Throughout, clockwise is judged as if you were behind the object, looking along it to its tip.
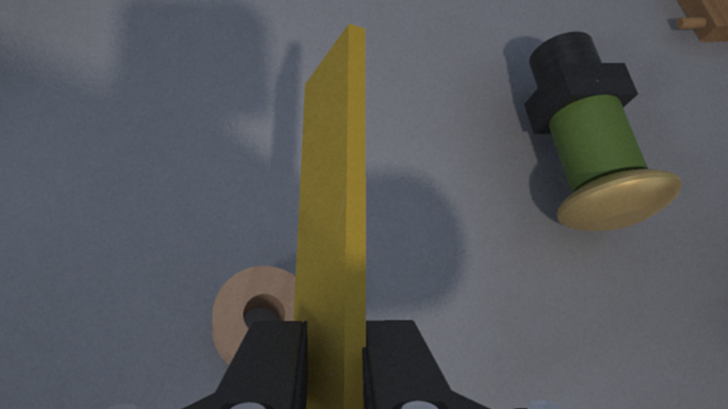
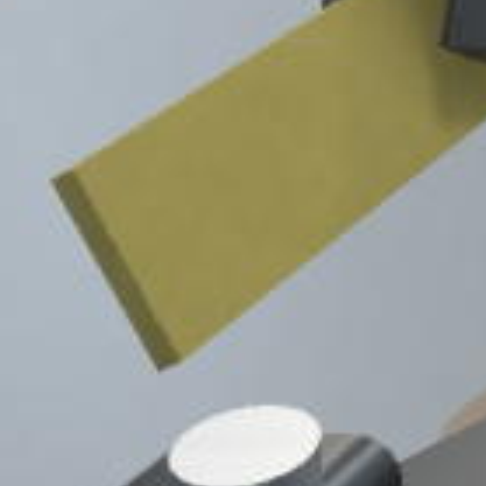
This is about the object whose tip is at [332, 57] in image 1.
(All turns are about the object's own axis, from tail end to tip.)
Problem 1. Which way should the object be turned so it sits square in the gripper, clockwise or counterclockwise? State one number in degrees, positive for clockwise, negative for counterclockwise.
-24
